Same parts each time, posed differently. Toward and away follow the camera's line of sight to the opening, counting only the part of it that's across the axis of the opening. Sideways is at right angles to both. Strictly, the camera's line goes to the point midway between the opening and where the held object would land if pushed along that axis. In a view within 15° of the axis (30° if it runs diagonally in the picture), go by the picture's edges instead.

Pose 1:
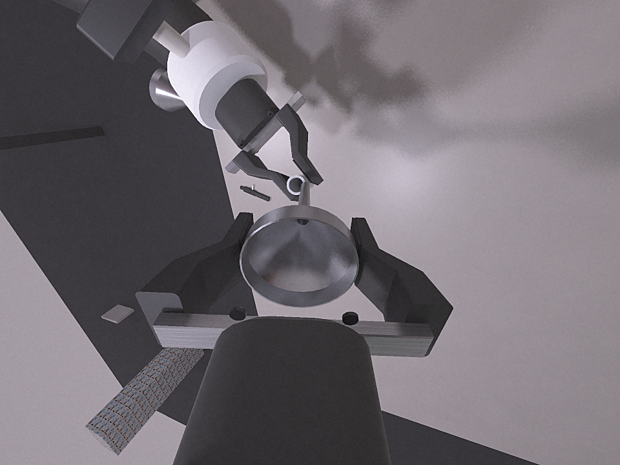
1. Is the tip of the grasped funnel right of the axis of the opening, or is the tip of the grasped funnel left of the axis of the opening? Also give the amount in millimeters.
7.3 mm right
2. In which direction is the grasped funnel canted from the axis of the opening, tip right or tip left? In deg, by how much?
7 degrees left
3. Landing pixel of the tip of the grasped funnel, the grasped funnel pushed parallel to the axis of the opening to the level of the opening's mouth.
x=305, y=186
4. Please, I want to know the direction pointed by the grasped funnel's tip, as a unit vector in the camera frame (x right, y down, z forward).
[0.02, -0.55, 0.83]

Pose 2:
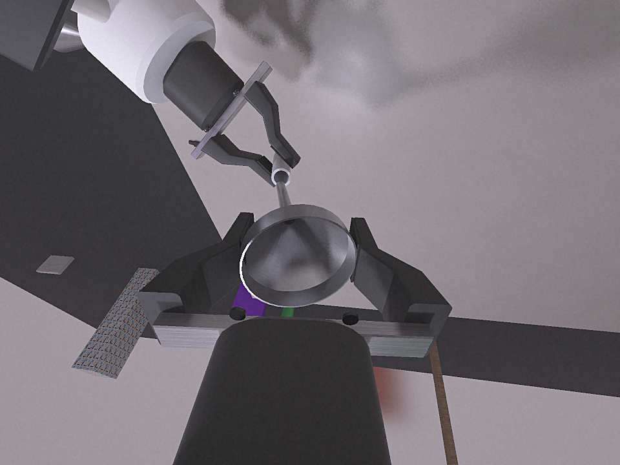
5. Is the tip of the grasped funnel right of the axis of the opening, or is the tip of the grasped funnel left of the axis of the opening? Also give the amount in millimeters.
0.4 mm left
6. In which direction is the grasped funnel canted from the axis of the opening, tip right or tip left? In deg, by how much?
6 degrees left
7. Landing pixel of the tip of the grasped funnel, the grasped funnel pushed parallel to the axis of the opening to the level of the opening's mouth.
x=280, y=182
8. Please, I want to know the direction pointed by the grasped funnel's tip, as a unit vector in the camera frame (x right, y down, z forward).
[-0.19, -0.55, 0.81]

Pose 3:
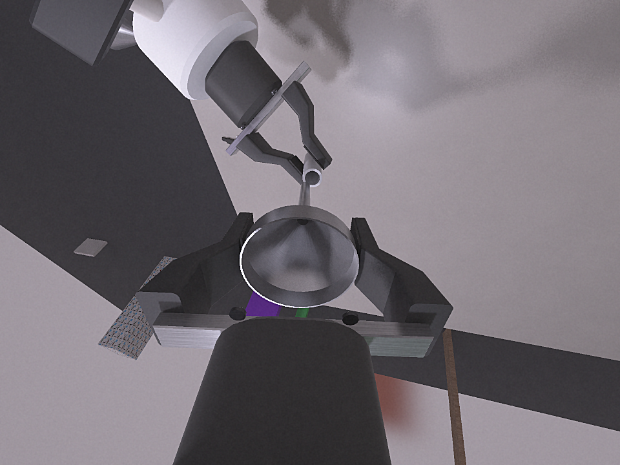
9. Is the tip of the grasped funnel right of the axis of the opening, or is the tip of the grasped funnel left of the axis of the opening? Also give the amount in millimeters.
4.7 mm left
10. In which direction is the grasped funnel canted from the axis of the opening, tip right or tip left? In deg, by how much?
0 degrees
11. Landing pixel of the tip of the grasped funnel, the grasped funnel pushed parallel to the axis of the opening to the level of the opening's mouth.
x=305, y=183
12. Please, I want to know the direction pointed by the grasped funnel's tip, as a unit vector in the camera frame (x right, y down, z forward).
[0.02, -0.55, 0.83]

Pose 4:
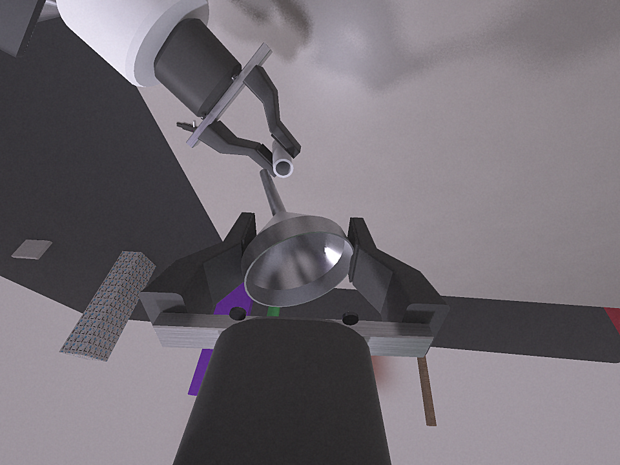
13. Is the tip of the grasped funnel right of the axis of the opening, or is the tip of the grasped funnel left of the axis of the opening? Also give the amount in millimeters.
13.5 mm left
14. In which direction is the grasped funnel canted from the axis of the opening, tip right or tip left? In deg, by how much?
11 degrees left
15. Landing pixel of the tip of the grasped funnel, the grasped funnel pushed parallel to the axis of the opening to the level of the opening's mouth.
x=264, y=168
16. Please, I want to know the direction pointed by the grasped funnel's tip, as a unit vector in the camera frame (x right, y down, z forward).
[-0.31, -0.67, 0.67]

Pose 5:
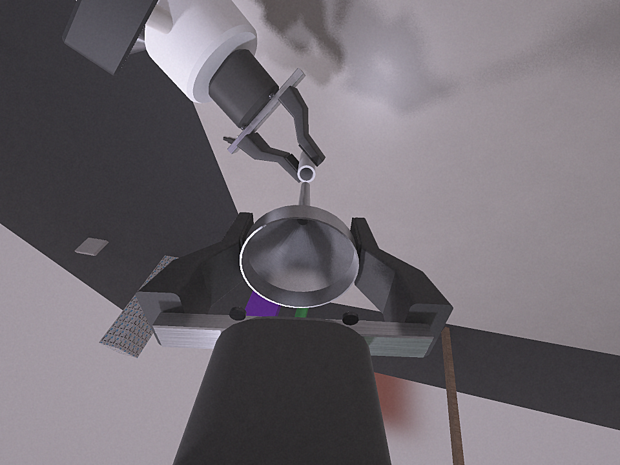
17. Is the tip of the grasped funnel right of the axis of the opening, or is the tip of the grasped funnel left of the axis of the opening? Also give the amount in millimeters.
0.0 mm
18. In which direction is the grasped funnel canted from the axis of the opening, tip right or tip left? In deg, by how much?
0 degrees
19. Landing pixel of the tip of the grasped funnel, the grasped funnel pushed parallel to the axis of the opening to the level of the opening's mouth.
x=306, y=174
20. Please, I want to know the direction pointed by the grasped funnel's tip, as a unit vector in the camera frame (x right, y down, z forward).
[0.02, -0.55, 0.83]

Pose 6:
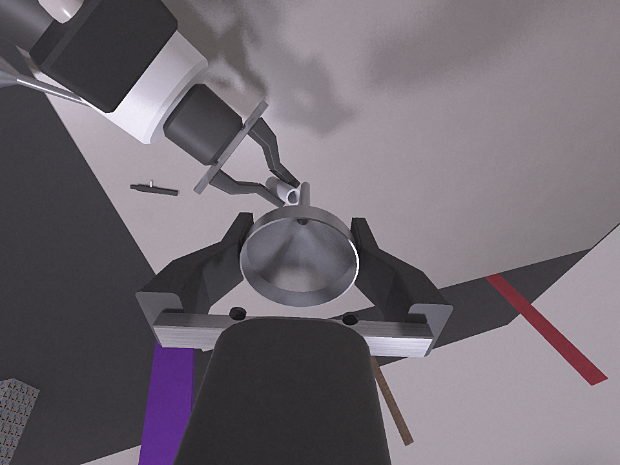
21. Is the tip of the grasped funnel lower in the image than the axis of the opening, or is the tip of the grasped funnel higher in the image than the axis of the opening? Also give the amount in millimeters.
12.1 mm higher
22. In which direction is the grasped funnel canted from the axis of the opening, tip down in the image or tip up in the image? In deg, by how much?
23 degrees up
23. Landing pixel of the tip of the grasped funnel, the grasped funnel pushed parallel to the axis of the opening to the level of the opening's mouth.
x=291, y=178
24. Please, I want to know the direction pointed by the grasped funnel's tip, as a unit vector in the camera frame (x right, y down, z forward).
[0.02, -0.55, 0.83]

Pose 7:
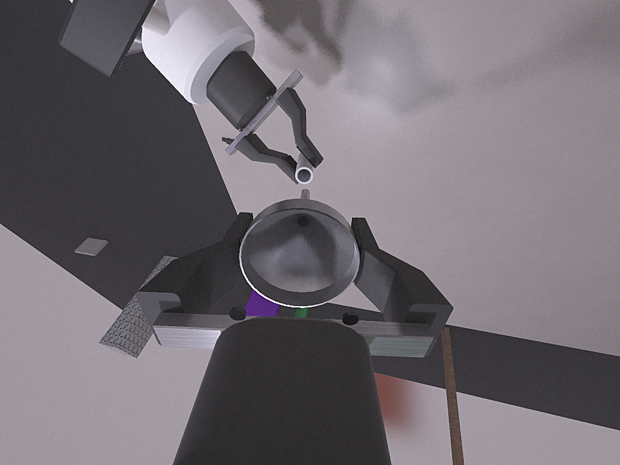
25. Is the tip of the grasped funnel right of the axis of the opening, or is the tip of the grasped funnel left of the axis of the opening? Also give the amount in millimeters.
2.1 mm right
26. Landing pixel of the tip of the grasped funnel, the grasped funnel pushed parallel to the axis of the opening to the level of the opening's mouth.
x=306, y=181
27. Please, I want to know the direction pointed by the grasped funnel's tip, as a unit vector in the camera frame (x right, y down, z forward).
[0.01, -0.48, 0.88]

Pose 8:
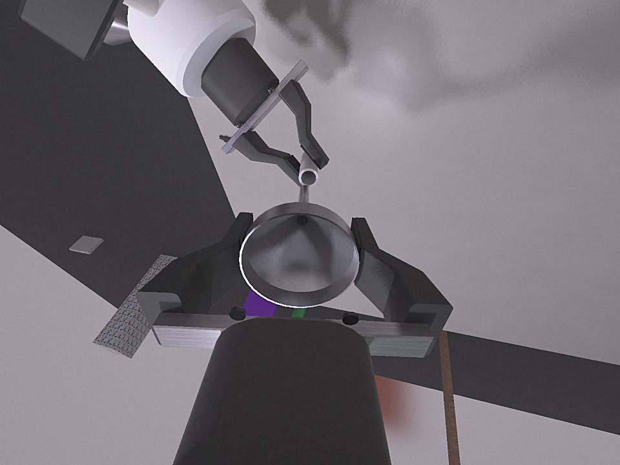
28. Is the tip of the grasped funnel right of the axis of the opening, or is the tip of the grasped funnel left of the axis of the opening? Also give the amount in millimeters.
2.6 mm left
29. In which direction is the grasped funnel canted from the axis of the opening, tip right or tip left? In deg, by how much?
0 degrees
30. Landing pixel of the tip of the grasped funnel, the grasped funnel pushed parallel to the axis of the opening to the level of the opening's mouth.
x=304, y=187
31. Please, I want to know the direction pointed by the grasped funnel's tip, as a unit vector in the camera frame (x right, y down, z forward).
[0.00, -0.52, 0.85]
